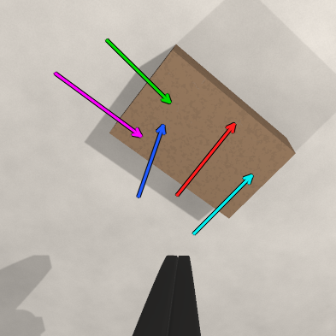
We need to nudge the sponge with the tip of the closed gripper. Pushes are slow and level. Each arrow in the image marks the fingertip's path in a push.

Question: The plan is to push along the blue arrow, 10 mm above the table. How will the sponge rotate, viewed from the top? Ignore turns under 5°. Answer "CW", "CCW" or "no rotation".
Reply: CW
